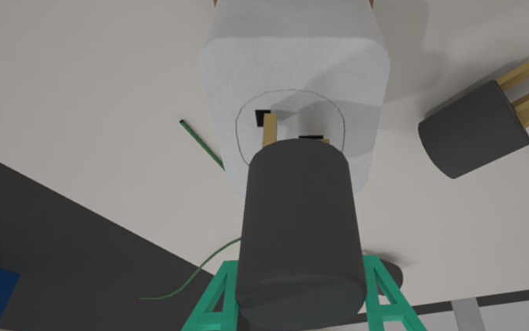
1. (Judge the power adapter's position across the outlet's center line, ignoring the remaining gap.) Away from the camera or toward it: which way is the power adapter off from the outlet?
toward
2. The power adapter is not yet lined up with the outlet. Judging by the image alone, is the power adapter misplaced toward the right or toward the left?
Toward the right
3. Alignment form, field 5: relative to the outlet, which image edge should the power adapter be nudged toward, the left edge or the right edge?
Left edge
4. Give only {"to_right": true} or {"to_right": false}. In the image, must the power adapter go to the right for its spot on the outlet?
{"to_right": false}
